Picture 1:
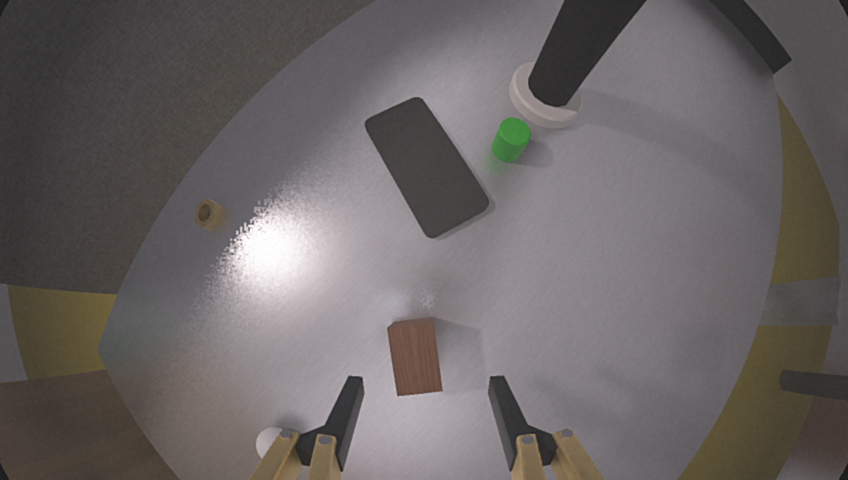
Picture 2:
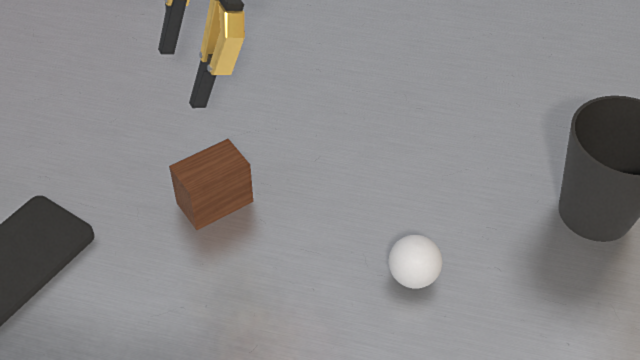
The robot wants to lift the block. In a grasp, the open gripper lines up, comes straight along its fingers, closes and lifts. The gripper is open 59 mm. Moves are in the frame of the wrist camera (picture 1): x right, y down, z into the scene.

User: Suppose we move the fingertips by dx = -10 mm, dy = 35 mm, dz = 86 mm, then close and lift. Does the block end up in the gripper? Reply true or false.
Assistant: false

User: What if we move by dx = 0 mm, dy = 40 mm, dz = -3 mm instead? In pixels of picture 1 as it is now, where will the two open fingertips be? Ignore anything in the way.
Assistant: (368, 451) and (483, 451)

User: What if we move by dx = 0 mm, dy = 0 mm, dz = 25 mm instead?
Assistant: (372, 365) and (479, 365)

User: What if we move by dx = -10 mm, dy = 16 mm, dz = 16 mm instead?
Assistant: (352, 395) and (461, 397)

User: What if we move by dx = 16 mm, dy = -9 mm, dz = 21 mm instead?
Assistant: (400, 354) and (510, 351)

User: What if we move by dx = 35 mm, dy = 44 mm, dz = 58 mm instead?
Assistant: (433, 402) and (516, 397)
